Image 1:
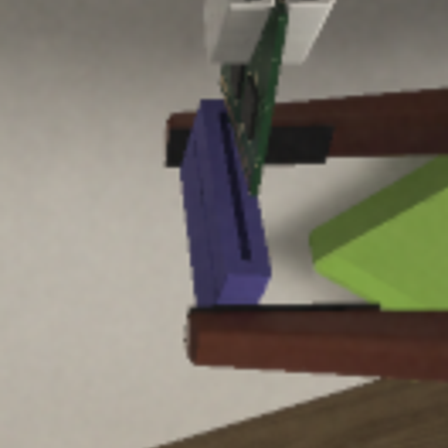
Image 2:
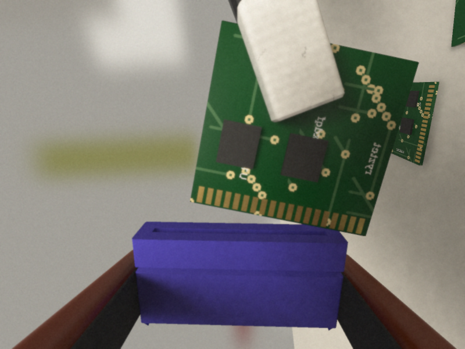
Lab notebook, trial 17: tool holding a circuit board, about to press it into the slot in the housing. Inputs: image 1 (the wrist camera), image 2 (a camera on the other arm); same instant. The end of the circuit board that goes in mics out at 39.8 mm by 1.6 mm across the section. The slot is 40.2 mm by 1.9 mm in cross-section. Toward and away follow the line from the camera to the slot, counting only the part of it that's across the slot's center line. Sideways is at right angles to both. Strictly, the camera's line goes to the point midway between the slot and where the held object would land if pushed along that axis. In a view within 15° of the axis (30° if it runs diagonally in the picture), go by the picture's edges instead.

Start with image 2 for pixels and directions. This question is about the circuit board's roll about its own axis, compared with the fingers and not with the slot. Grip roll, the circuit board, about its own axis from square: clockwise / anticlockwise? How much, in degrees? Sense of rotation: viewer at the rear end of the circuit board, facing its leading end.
0.0 degrees
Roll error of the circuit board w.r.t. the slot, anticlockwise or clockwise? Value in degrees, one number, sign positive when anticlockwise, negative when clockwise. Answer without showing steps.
0.0
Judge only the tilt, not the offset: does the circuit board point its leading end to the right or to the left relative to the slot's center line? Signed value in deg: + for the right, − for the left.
-10.3
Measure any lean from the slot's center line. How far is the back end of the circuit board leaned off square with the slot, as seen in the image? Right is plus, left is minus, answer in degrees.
10.3°
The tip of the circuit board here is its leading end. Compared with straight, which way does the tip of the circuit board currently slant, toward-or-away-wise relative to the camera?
Toward the camera
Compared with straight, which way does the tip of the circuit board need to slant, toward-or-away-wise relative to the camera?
Away from the camera
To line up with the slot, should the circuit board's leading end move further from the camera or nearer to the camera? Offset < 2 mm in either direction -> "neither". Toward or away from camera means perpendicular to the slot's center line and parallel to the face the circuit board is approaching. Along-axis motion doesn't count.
neither
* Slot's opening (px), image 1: (233, 181)
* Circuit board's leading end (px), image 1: (237, 136)
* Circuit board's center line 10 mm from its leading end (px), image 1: (243, 93)
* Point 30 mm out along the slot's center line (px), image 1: (274, 65)
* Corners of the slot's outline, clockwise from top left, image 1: (217, 110), (226, 111), (252, 261), (241, 260)
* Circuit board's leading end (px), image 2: (277, 218)
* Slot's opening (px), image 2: (239, 231)
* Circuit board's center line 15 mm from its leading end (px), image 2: (293, 152)
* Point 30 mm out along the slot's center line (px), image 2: (241, 96)
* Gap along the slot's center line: 0.39 cm
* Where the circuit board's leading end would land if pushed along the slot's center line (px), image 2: (276, 234)
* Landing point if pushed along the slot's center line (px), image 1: (232, 150)
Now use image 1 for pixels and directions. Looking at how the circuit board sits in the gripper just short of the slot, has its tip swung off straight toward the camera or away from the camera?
Its tip has swung 8.3° toward the camera.
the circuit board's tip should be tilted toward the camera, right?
no
